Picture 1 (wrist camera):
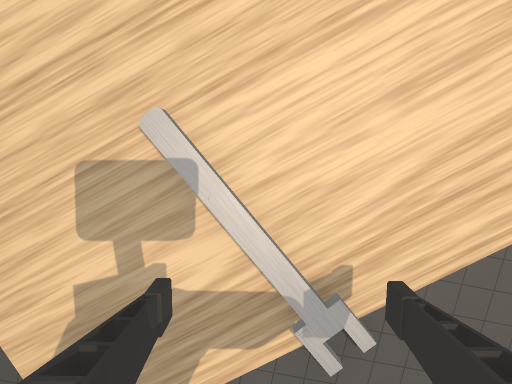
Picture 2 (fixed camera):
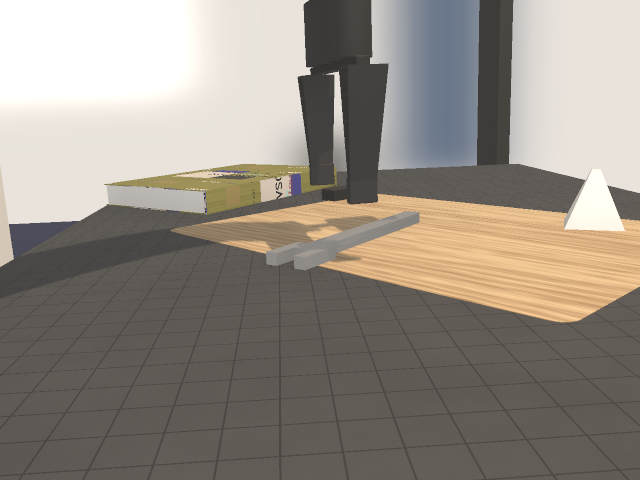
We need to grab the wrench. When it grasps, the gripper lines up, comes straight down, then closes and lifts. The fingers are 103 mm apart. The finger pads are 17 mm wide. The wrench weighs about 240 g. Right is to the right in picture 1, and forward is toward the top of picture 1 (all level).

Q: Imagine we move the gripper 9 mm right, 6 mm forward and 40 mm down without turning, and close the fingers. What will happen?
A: It's held firmly, and lifts cleanly.
